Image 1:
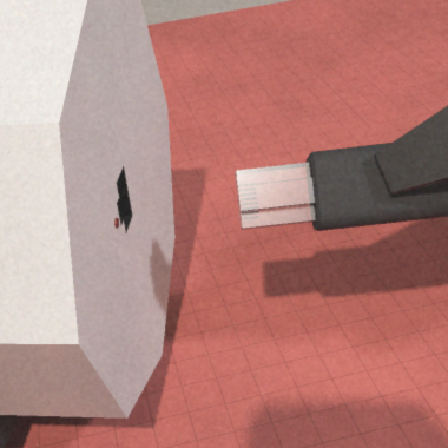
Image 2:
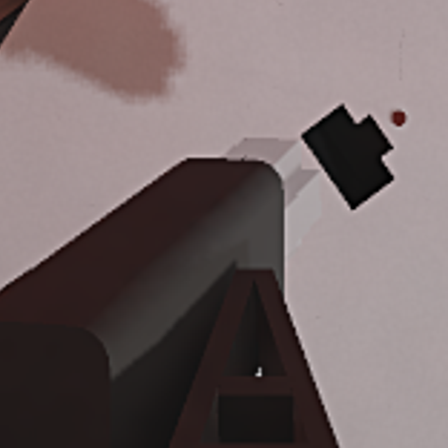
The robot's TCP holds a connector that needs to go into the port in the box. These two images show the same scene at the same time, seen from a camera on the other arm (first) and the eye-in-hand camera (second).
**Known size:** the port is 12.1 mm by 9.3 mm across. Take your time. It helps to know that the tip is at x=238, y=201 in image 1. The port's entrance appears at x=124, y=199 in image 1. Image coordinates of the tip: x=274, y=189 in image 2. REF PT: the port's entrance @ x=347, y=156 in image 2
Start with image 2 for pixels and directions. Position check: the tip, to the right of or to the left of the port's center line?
Left

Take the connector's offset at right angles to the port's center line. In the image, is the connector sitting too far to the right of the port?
No

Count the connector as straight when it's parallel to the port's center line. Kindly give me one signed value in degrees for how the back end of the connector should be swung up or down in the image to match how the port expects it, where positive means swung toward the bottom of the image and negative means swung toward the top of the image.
-6°

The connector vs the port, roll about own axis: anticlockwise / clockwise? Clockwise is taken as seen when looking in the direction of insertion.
Clockwise

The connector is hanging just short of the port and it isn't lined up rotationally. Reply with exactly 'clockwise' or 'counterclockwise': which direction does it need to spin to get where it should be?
counterclockwise
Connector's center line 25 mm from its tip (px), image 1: x=360, y=187
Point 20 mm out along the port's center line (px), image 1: x=222, y=197
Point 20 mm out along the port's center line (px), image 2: x=323, y=188
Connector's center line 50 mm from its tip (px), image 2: x=47, y=416
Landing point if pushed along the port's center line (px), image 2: x=309, y=153
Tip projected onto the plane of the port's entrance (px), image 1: x=131, y=203

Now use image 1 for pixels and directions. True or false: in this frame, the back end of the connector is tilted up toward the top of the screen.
True

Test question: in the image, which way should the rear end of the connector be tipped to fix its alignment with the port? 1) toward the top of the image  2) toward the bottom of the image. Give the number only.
2
